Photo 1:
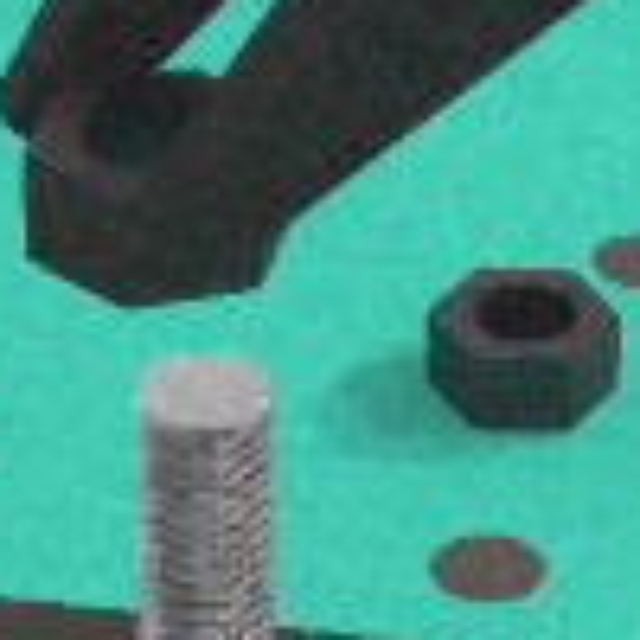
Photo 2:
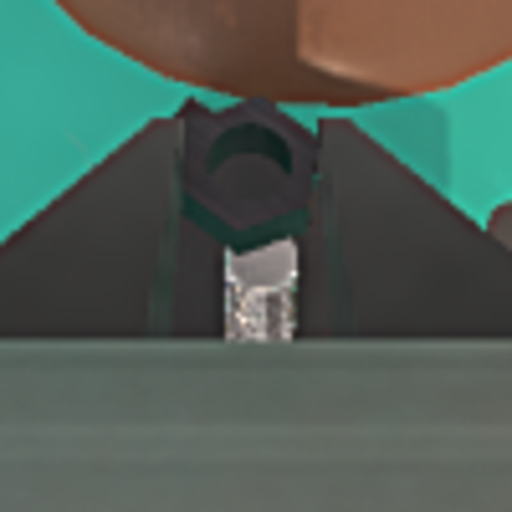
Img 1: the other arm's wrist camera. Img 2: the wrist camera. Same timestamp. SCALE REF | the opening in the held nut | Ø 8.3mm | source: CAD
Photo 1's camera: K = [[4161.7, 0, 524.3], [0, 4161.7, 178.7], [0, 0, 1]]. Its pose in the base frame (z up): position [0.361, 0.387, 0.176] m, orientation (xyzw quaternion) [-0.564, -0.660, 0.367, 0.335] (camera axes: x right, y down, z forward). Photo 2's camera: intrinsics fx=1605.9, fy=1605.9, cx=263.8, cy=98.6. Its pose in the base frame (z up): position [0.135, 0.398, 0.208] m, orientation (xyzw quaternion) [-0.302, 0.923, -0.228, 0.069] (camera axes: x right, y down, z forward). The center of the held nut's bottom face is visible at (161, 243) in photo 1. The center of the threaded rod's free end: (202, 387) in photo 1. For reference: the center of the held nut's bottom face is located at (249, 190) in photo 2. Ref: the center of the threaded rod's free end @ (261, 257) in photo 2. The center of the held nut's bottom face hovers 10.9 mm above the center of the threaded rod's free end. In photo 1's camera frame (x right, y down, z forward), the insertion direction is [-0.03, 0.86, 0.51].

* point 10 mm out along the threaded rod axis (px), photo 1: (200, 233)
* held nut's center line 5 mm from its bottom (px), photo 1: (159, 162)
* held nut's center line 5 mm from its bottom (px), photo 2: (249, 169)
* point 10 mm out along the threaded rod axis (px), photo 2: (262, 220)
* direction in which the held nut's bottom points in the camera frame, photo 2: [-0.01, 0.46, 0.89]
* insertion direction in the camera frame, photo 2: [-0.01, 0.46, 0.89]
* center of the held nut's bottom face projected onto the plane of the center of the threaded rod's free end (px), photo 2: (249, 232)
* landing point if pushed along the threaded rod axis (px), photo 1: (164, 412)
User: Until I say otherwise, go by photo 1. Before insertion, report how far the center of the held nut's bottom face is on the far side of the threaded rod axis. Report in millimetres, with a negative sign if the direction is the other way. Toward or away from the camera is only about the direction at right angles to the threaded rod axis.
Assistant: -2.4
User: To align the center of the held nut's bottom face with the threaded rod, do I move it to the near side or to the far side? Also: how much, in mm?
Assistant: far side, 2.4 mm
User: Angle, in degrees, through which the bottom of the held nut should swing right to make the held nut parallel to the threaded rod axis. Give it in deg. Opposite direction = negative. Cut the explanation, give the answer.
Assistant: 0.0
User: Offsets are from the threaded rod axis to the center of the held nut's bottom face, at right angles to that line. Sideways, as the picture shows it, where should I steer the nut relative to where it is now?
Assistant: Further right
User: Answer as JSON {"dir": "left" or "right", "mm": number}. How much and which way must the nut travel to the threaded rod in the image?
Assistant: {"dir": "right", "mm": 2.1}
